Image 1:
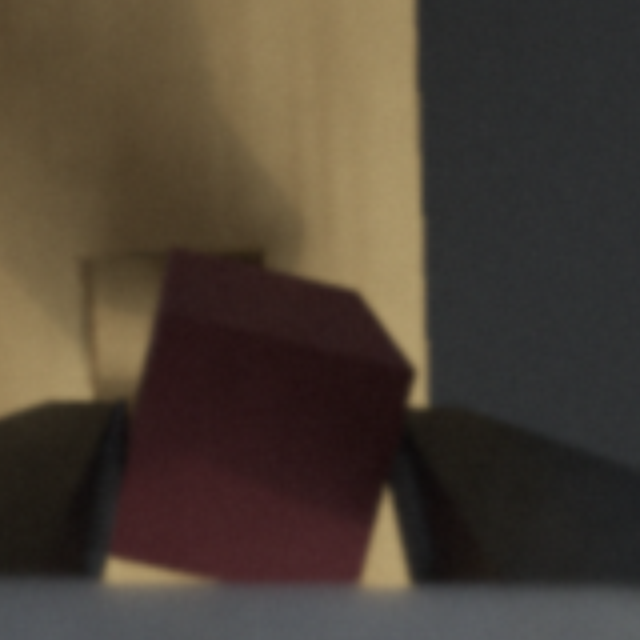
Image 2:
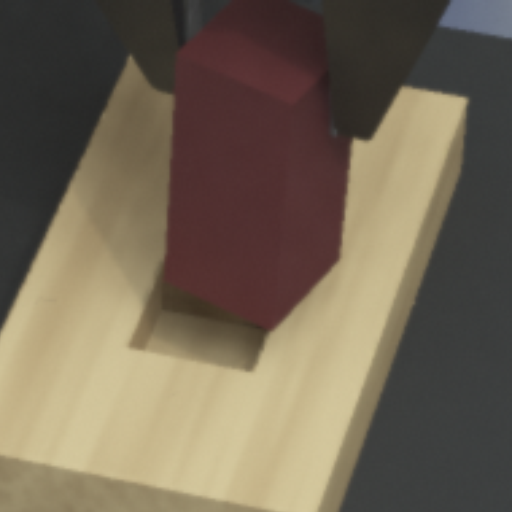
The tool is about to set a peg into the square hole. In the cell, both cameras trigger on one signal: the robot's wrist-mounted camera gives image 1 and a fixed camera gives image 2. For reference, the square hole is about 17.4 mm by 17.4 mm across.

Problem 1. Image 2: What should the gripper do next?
Tilt the peg's back end 2° left, pivoting on its tip. Turn it 17° counterclockwise, as seen from its back end. Shift the peg 0.006 m left and 0.001 m away from the camera. Then push it straight in.
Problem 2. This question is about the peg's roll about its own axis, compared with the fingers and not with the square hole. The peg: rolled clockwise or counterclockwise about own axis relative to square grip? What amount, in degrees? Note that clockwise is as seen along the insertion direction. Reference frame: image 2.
Clockwise, 13°
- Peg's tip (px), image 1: [241, 360]
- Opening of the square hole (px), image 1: [178, 346]
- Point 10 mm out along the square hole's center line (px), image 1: [173, 365]
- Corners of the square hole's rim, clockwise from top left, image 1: [80, 261], [264, 251], [273, 430], [94, 439]
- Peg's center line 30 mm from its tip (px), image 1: [255, 436]
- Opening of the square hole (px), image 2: [206, 315]
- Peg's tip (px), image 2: [252, 270]
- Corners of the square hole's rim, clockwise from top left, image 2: [162, 262], [284, 286], [251, 369], [126, 345]
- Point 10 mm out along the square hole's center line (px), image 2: [207, 259]
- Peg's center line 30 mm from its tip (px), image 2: [266, 95]
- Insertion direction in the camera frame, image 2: [0.01, 0.67, 0.74]
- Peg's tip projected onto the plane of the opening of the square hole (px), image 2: [250, 323]
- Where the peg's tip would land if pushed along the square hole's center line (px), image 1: [242, 342]
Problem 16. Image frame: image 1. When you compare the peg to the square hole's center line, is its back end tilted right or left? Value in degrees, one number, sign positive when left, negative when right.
-2
